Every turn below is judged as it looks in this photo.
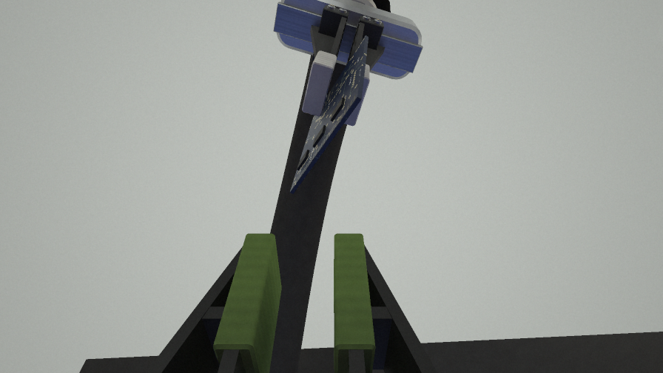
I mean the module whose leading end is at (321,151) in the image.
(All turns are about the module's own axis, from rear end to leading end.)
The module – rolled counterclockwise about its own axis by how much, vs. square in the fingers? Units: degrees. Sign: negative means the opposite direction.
-16.1
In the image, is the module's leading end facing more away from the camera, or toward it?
toward
